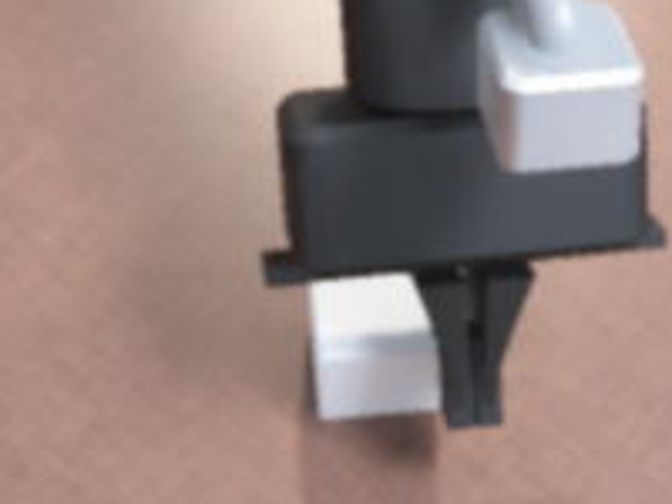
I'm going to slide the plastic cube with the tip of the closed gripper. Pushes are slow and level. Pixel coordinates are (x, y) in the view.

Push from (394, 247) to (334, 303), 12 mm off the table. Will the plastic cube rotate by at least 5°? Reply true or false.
true
